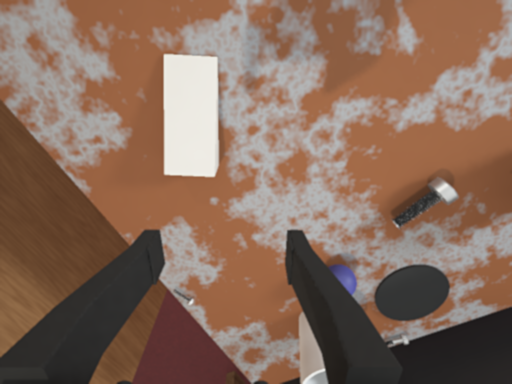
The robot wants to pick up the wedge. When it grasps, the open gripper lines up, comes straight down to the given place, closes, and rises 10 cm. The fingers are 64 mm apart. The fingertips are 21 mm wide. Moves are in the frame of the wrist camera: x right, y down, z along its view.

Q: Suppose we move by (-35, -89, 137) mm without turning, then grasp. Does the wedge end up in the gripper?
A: No

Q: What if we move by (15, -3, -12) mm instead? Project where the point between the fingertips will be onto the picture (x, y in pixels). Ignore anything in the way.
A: (254, 246)

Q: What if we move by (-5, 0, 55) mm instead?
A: (226, 231)

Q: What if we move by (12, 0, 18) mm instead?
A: (247, 240)

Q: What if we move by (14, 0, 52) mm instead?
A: (251, 232)

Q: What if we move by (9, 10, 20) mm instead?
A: (243, 257)

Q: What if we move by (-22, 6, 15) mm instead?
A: (189, 252)

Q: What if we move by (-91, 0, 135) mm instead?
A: (148, 220)

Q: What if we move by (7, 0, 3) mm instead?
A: (238, 245)
